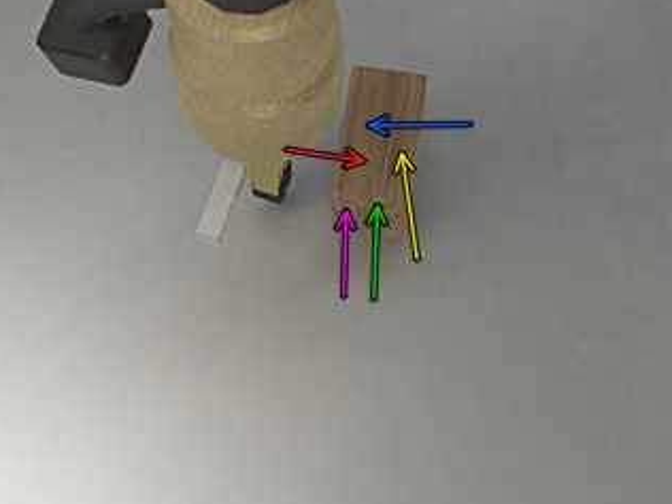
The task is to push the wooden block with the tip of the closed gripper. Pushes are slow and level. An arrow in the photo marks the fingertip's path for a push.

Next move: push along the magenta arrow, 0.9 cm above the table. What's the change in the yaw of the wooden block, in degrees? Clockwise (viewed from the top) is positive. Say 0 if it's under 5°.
12
